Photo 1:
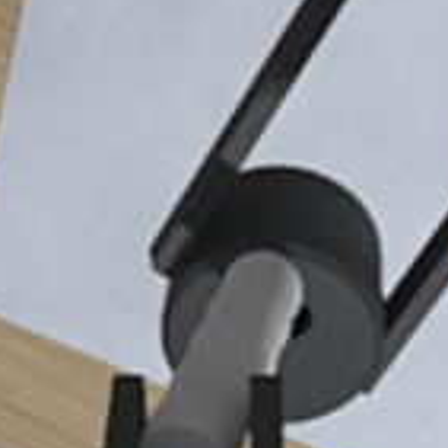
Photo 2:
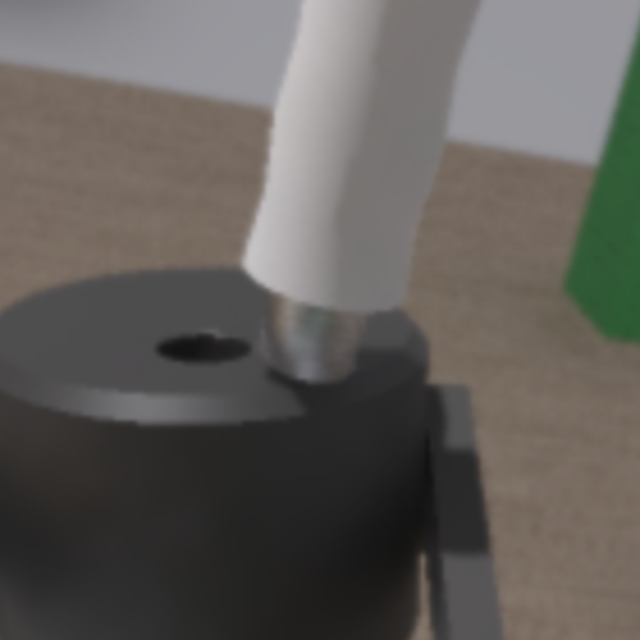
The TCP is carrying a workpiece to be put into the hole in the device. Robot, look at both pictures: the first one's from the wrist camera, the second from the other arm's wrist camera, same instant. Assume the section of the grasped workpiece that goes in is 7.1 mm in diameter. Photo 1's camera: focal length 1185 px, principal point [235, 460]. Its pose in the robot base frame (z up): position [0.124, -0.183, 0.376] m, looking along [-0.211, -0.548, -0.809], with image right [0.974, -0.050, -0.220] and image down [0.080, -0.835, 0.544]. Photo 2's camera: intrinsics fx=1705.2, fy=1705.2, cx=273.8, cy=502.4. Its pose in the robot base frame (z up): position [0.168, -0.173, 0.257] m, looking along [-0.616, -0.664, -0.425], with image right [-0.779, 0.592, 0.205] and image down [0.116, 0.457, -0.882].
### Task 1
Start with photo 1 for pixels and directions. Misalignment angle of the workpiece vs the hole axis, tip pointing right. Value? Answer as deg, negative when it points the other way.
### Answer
8
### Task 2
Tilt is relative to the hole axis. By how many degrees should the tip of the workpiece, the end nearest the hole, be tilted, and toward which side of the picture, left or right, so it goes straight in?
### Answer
8° to the left
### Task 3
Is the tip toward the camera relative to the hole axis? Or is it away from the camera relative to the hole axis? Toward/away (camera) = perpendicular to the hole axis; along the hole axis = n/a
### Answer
toward
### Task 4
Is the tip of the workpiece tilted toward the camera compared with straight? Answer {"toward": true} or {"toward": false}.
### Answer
{"toward": false}
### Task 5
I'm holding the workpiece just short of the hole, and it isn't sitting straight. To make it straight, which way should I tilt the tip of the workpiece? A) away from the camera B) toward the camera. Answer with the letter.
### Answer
B
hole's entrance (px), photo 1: [289, 319]
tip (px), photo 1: [271, 272]
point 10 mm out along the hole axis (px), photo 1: [286, 358]
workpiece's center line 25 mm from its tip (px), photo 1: [237, 345]
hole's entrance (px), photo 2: [204, 347]
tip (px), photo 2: [304, 361]
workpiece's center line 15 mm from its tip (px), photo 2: [351, 163]
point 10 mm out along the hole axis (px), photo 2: [202, 217]
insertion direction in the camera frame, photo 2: [0.00, 0.92, 0.40]
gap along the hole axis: 0.9 mm
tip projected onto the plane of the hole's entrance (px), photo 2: [304, 373]
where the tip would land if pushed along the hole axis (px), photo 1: [271, 268]
